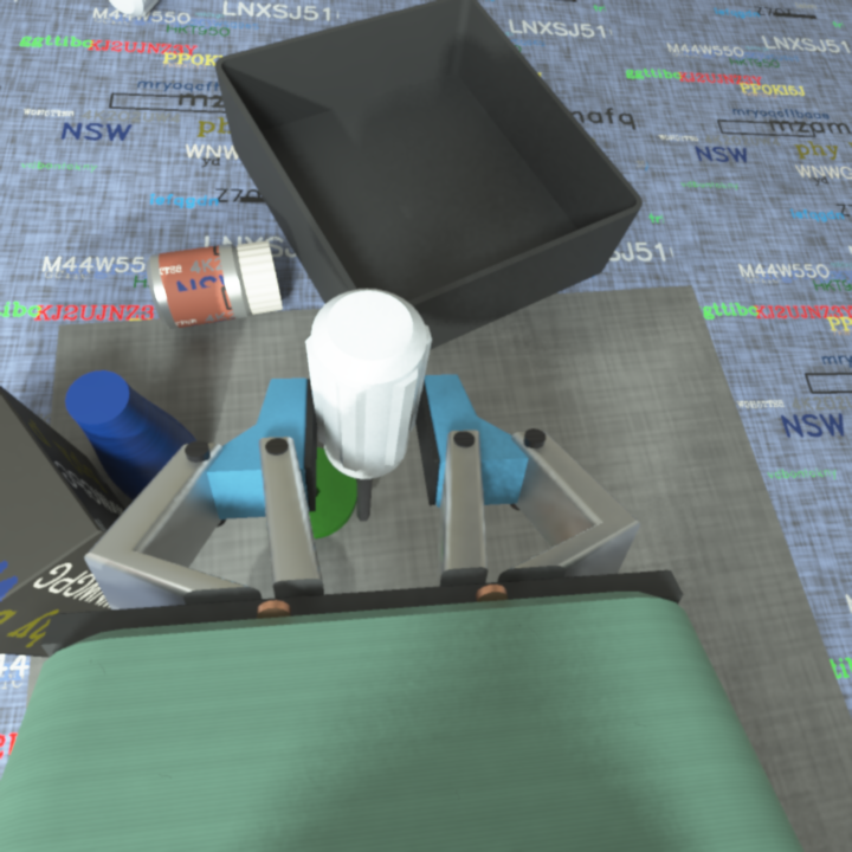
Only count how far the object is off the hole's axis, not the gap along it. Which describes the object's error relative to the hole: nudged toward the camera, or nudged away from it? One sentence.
It's nudged toward the camera.
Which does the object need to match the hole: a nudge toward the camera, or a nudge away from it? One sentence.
It needs a nudge away from the camera.
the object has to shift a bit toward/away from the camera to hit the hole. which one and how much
away, 11.9 mm
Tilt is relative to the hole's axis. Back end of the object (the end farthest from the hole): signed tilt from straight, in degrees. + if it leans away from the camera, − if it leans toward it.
4°
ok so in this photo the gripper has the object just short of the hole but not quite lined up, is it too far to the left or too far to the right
too far to the right
